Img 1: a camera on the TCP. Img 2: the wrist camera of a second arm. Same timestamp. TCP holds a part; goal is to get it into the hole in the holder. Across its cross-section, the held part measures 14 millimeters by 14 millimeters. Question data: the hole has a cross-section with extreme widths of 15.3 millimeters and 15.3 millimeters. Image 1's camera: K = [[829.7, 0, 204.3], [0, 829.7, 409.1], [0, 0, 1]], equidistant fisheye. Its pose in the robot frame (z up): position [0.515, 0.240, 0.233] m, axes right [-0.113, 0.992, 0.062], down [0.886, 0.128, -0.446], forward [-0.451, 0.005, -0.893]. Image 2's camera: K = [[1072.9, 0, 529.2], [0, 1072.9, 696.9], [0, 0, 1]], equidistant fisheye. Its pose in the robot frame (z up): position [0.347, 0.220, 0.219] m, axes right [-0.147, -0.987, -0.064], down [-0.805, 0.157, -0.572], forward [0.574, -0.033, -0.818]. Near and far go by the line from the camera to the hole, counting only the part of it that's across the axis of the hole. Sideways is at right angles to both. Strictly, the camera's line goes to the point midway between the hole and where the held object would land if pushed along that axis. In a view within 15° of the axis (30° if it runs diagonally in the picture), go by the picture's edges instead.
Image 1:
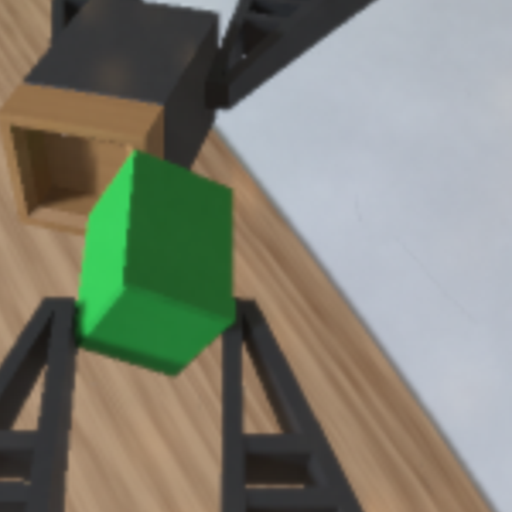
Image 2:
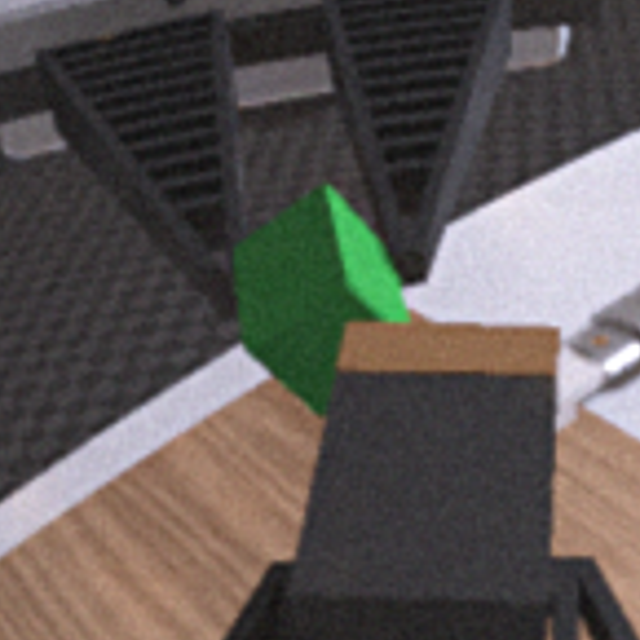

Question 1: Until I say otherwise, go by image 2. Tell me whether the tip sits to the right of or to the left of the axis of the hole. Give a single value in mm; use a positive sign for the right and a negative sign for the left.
-14.1

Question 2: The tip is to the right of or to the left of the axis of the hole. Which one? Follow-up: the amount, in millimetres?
Left, 14.1 mm

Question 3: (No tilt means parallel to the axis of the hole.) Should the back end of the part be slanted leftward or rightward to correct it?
It should be slanted rightward.

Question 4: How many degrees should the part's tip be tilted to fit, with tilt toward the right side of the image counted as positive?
-16°

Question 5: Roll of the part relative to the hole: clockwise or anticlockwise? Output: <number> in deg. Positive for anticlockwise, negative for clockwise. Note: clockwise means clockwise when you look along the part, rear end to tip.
-30

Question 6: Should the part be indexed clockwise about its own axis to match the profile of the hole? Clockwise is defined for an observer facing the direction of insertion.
No

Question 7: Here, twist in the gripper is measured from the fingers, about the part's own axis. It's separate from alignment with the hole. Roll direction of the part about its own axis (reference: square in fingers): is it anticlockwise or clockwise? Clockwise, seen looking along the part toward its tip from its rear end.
Clockwise

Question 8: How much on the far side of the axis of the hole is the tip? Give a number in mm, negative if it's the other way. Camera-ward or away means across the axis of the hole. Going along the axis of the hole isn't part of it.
-0.5

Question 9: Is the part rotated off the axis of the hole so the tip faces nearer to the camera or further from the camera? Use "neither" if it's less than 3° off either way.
Nearer

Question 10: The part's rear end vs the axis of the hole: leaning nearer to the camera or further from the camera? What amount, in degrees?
Further, 6°
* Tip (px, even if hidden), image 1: [159, 199]
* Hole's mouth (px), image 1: [75, 183]
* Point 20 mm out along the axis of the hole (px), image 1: [14, 286]
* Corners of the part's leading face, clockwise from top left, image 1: [137, 149], [227, 186], [179, 243], [94, 211]
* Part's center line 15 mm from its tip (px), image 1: [153, 288]
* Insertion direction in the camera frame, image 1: [0.30, -0.80, 0.52]
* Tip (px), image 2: [333, 353]
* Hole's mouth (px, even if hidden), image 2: [457, 398]
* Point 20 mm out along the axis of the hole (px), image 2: [471, 285]
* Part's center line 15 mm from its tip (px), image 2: [318, 279]
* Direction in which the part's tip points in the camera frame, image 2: [0.25, 0.82, -0.52]
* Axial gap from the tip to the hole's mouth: 3.1 mm
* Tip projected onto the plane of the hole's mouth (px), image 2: [328, 373]
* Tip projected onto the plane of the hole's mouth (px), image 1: [167, 184]

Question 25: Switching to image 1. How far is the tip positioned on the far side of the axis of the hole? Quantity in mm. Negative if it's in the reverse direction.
-8.9

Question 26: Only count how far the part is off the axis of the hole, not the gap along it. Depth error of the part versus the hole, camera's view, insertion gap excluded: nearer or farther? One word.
nearer
